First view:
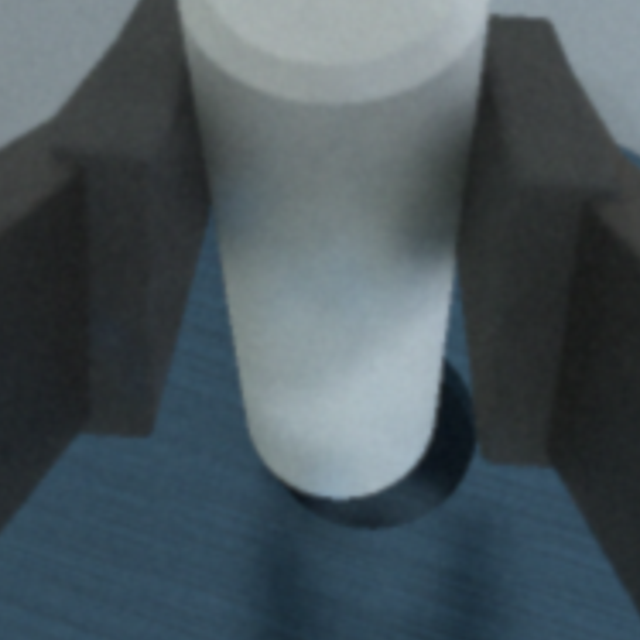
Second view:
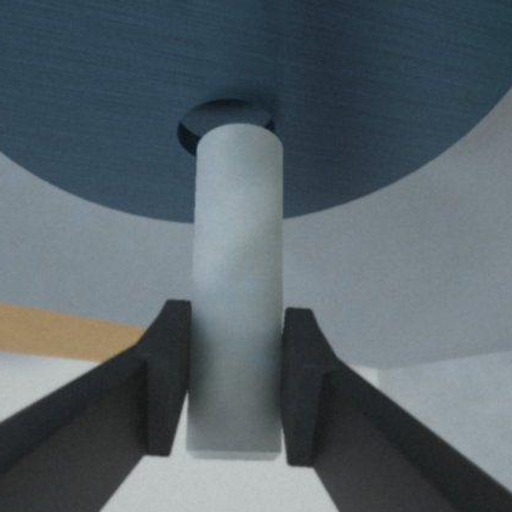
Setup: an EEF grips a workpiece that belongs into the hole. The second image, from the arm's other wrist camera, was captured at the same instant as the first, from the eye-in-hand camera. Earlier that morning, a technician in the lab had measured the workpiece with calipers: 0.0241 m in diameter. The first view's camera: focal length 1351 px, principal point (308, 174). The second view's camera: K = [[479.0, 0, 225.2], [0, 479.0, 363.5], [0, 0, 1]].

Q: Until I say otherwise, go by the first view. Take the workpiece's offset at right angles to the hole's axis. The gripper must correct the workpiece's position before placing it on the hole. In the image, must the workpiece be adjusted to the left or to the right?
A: To the right

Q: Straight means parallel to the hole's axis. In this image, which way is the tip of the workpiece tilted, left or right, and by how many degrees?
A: Left, 3 degrees

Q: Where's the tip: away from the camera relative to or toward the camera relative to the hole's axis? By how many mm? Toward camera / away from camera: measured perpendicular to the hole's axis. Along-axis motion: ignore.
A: away, 1 mm
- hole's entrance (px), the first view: (371, 426)
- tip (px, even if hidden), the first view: (340, 413)
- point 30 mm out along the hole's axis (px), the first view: (361, 322)
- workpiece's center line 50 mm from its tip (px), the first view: (337, 213)
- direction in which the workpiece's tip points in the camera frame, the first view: [0.03, 0.54, 0.84]
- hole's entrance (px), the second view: (226, 134)
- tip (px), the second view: (240, 146)
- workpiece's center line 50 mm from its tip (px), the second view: (236, 316)
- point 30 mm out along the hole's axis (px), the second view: (228, 232)
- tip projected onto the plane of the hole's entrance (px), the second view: (239, 133)
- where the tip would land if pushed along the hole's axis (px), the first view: (342, 424)

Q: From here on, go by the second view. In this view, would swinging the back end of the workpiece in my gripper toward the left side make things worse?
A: Yes
